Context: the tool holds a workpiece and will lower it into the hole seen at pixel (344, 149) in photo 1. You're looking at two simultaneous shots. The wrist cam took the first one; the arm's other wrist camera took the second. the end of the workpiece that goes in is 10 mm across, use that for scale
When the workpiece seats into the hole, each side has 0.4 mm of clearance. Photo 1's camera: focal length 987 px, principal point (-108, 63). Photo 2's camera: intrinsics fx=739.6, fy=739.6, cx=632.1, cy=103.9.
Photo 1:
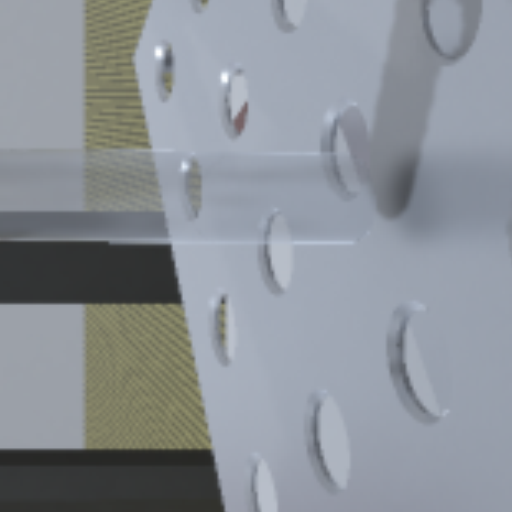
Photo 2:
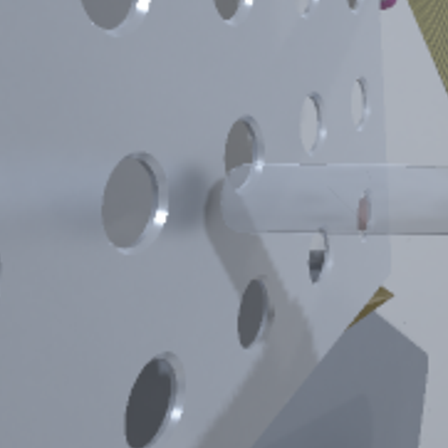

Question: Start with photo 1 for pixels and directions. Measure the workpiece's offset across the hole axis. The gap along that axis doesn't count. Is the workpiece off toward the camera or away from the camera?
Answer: toward the camera

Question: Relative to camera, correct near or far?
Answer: Far

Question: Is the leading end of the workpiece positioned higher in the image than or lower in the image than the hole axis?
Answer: Lower

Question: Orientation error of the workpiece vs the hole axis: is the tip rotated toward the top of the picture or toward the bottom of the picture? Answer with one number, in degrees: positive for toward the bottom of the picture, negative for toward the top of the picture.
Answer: 0.5
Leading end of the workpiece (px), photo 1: (355, 198)
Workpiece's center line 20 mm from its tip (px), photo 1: (176, 196)
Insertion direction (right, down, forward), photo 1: [1.00, 0.00, 0.02]
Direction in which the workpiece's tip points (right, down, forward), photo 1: [1.00, 0.01, 0.02]
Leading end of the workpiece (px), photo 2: (237, 197)
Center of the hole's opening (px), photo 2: (245, 154)
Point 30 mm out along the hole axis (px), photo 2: (439, 155)
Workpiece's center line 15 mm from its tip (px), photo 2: (342, 199)
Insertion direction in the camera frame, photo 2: [-1.00, 0.00, -0.02]
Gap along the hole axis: 3 mm
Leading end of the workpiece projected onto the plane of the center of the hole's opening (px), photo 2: (215, 197)
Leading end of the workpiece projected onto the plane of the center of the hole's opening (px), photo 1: (383, 198)
